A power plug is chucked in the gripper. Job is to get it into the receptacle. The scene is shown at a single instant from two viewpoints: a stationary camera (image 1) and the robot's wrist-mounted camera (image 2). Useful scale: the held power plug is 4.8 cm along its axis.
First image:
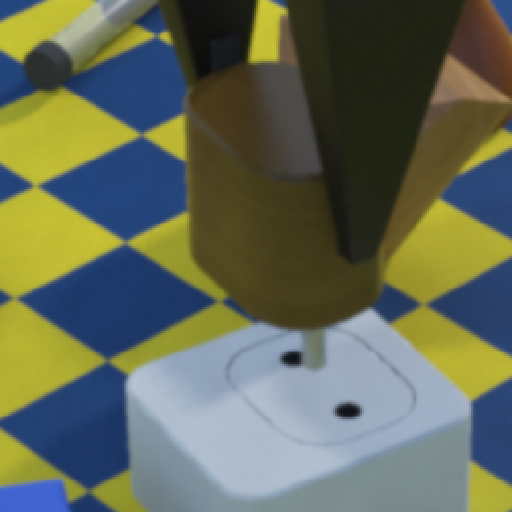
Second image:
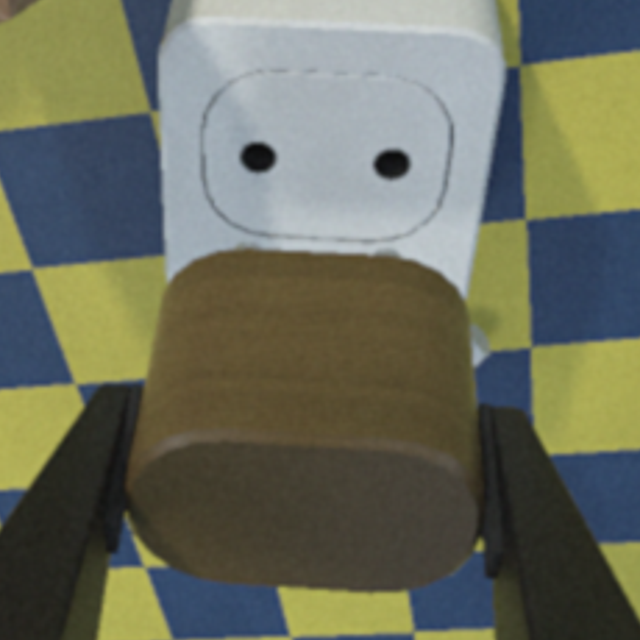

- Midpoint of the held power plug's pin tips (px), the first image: [286, 339]
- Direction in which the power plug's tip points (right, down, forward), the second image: [0.09, -0.68, 0.73]
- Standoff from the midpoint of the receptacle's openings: 12.8 mm
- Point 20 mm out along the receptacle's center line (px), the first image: [319, 296]
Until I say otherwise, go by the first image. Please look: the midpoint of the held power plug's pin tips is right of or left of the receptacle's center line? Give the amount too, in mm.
Left, 6.1 mm
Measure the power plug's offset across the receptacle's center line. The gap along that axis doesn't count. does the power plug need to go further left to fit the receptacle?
no
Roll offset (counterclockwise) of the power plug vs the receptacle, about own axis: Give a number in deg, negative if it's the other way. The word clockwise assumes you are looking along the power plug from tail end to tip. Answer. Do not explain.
0
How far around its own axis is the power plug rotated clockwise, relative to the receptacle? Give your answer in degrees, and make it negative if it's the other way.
0
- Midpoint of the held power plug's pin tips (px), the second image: [316, 255]
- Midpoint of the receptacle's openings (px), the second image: [324, 160]
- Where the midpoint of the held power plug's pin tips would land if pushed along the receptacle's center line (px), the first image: [287, 395]
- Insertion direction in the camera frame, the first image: [-0.01, 0.80, 0.60]
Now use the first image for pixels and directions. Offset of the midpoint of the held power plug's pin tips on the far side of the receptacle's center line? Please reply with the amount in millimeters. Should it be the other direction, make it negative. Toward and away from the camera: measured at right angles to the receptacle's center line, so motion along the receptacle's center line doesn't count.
-3.3
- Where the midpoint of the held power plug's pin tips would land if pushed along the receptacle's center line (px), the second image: [319, 200]
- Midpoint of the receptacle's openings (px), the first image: [320, 384]
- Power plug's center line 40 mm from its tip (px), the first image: [282, 153]
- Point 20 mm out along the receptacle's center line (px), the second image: [320, 247]
